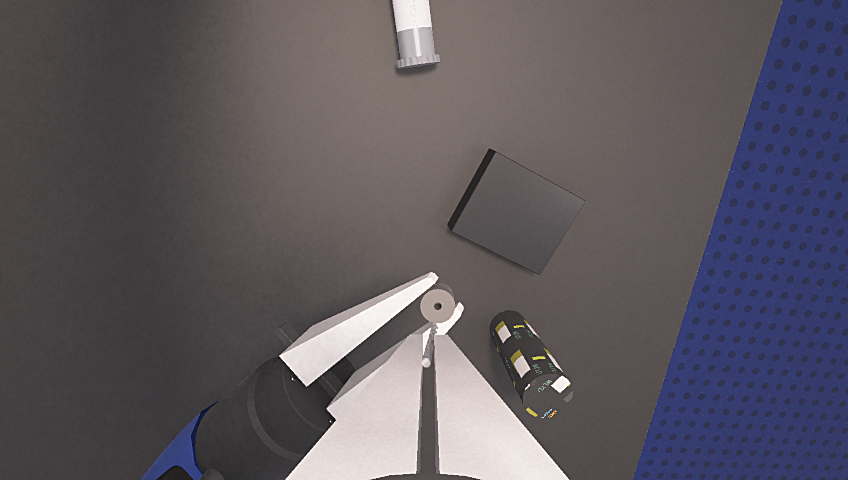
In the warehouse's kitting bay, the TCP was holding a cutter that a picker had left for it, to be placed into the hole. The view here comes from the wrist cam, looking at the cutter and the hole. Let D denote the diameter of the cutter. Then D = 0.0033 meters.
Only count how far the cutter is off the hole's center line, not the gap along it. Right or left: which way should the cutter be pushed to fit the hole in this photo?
It should be pushed to the right.
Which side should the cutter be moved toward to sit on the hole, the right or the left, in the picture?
right
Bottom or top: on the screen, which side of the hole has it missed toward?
bottom
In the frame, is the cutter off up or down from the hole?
down
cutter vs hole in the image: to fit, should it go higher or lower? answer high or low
high
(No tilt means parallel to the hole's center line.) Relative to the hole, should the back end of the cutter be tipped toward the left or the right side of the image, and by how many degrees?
Toward the right side, 3 degrees
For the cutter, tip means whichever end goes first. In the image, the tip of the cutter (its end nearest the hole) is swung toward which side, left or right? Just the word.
right
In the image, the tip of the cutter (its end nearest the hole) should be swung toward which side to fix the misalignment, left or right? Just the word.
left
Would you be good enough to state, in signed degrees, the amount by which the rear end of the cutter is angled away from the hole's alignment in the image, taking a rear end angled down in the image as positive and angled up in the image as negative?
-2°
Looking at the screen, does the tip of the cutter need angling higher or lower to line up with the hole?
Higher
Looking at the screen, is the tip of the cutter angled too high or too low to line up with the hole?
Too low
